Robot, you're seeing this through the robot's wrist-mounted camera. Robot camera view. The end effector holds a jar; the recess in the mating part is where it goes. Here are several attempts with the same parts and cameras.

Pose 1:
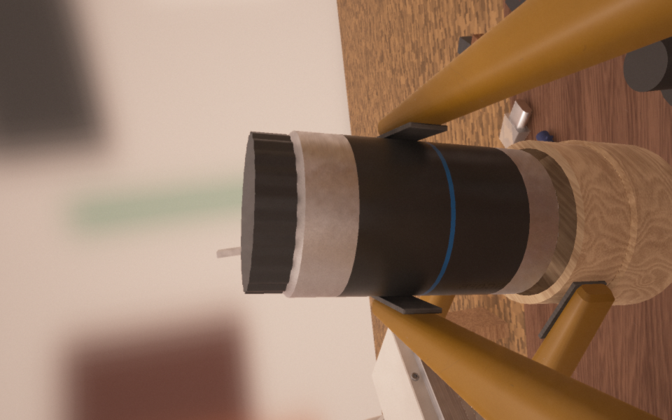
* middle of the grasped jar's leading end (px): [510, 221]
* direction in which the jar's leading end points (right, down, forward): [0.96, 0.04, 0.27]
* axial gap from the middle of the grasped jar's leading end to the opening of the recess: 4.5 mm

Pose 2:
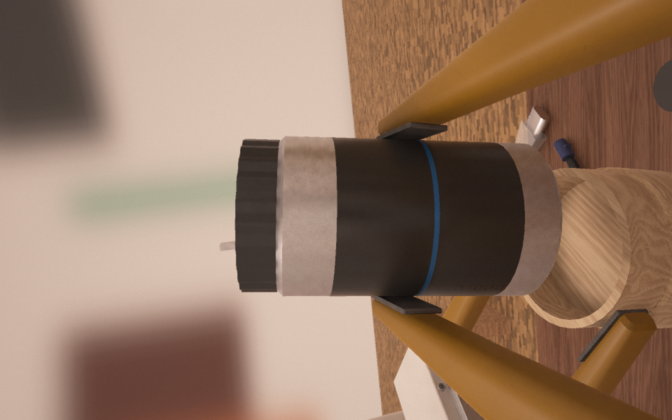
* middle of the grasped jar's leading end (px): [520, 219]
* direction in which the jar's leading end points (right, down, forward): [1.00, 0.02, 0.10]
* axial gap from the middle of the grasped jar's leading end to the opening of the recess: 25.1 mm

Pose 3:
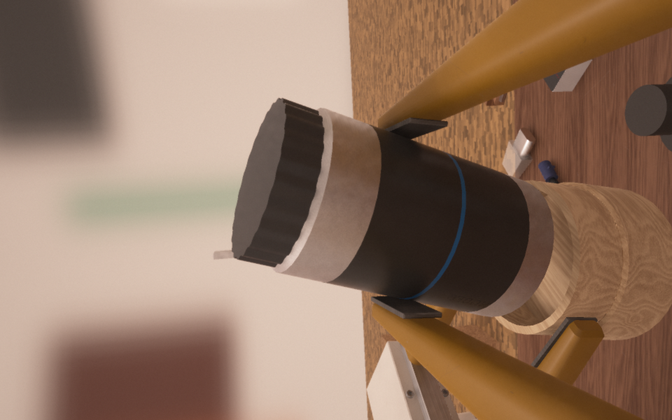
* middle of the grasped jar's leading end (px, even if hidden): [499, 247]
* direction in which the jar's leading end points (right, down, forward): [0.90, 0.25, 0.36]
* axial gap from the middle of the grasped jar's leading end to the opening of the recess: 13.9 mm

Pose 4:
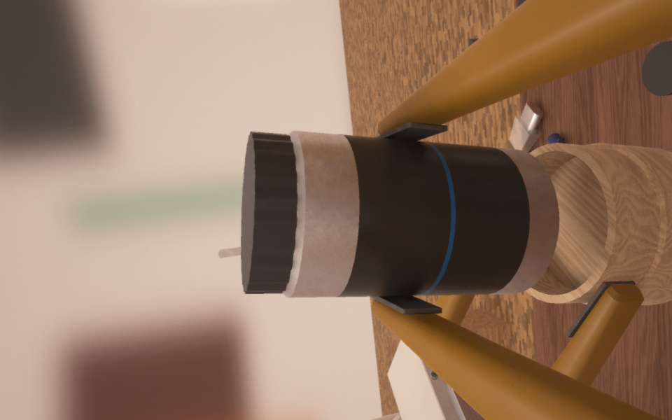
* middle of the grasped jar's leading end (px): [510, 221]
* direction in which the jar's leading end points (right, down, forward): [0.96, 0.04, 0.27]
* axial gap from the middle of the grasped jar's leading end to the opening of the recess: 17.6 mm

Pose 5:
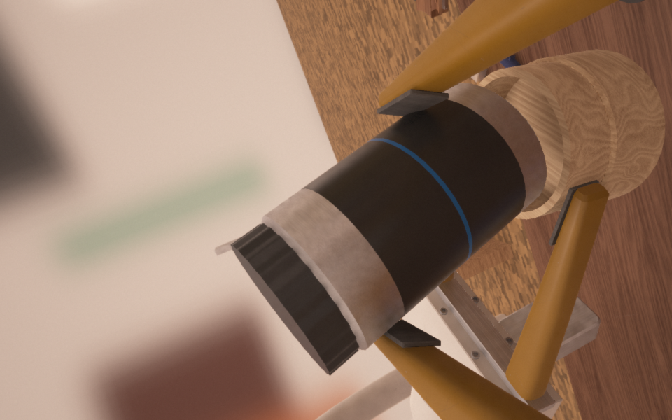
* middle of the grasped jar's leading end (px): [485, 145]
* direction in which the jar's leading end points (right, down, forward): [0.77, -0.57, 0.29]
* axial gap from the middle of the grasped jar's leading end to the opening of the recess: 17.5 mm

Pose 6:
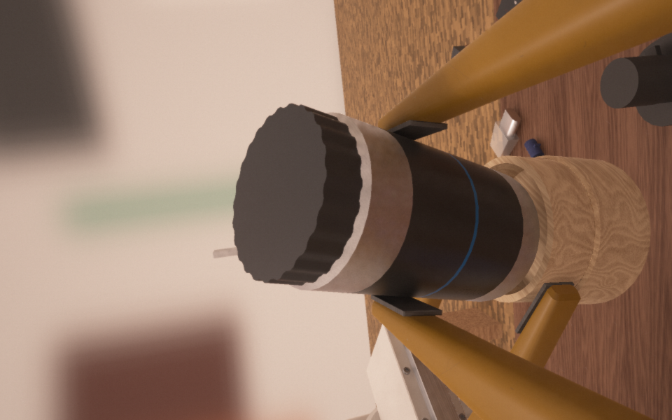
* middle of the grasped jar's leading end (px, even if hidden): [479, 235]
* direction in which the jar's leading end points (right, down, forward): [0.79, 0.16, 0.59]
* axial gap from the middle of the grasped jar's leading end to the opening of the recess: 11.5 mm

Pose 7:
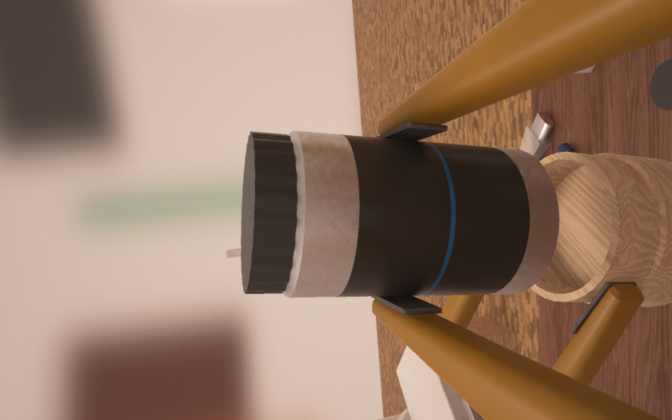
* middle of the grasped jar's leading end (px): [510, 221]
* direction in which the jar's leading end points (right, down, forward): [0.96, 0.04, 0.27]
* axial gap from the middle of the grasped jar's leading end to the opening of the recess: 29.8 mm

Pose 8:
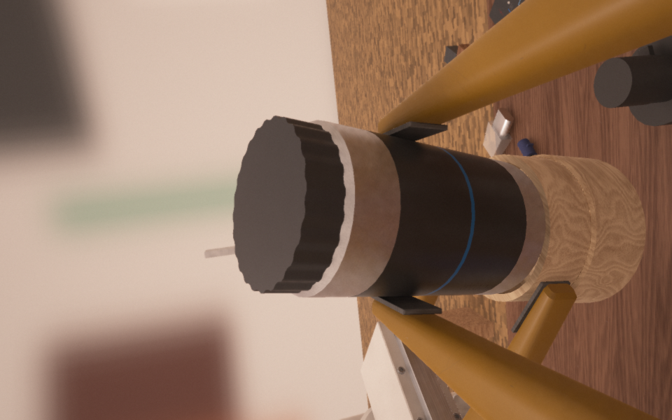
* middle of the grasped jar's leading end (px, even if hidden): [486, 227]
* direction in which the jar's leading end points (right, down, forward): [0.84, 0.09, 0.53]
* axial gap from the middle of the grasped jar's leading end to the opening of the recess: 8.4 mm
